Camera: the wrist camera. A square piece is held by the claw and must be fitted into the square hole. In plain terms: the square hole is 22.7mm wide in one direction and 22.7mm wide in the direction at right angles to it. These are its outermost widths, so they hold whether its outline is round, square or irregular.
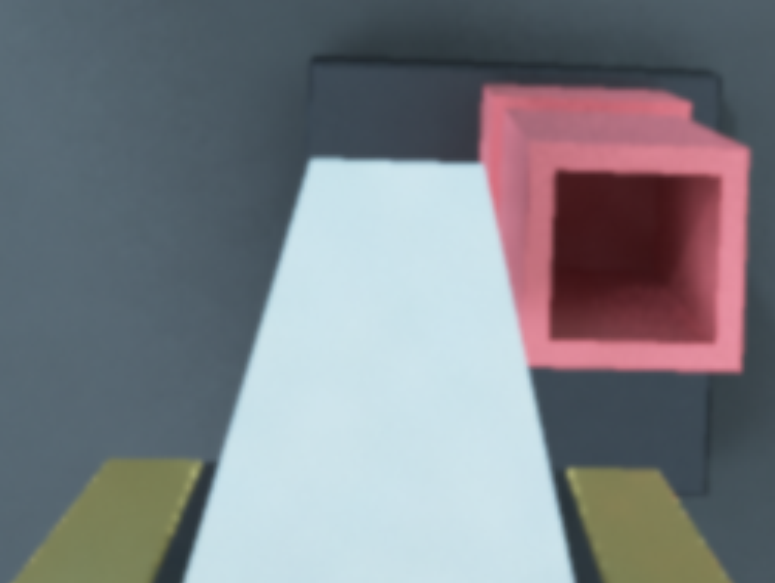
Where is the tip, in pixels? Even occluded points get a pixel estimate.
(394, 246)
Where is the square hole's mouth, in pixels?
(635, 257)
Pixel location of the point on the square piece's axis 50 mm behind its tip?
(387, 404)
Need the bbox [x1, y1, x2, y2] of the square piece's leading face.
[305, 159, 483, 331]
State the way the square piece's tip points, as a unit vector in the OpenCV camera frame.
[-0.05, -0.08, 1.00]
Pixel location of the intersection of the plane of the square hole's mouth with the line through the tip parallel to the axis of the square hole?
(394, 241)
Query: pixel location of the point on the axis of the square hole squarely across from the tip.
(639, 262)
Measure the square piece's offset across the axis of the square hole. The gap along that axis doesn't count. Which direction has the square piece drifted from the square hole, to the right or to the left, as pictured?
It has drifted to the left.
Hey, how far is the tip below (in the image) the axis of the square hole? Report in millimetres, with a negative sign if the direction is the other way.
-2.4
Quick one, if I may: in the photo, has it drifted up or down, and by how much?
Up, 2.4 mm
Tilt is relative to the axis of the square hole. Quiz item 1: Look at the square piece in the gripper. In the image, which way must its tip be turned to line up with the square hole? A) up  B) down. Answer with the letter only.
B
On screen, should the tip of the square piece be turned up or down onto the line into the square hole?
down
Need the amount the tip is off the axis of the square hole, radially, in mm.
32.3 mm
